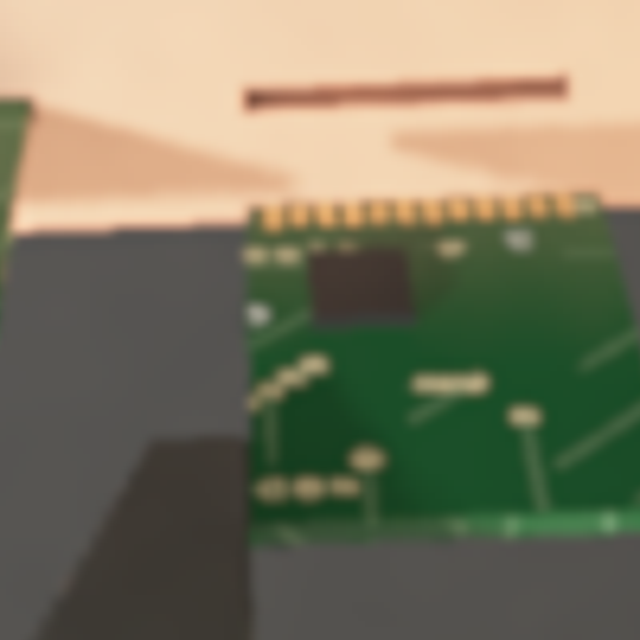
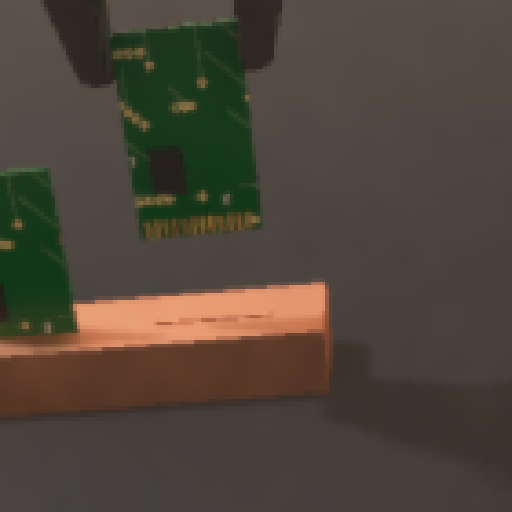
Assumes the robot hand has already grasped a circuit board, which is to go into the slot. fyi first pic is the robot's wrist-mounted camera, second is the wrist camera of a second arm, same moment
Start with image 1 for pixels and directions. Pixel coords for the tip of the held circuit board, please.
(422, 205)
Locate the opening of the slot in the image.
(405, 94)
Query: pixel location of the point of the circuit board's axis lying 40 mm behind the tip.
(464, 492)
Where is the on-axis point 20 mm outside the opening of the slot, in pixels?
(421, 204)
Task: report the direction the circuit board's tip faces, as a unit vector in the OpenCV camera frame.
[-0.02, -0.46, 0.89]
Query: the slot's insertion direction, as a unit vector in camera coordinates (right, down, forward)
[-0.02, -0.47, 0.88]
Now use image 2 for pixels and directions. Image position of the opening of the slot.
(213, 318)
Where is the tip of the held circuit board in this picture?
(201, 233)
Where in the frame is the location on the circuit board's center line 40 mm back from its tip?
(176, 47)
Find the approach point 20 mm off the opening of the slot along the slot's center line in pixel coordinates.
(201, 235)
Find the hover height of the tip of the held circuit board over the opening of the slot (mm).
20.3 mm
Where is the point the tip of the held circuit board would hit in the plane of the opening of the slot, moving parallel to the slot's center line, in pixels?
(213, 318)
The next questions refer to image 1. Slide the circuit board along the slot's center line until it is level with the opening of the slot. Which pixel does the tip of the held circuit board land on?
(406, 94)
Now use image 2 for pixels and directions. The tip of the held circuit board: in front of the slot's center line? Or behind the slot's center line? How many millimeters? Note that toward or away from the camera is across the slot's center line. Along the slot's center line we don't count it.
0.0 mm
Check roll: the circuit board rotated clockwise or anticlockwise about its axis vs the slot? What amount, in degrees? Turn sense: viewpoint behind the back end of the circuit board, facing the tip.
0°
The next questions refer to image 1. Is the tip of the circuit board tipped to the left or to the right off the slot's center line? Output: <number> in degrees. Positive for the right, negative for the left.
0
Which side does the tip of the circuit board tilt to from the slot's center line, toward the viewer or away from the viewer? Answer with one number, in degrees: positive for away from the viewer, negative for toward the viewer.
1
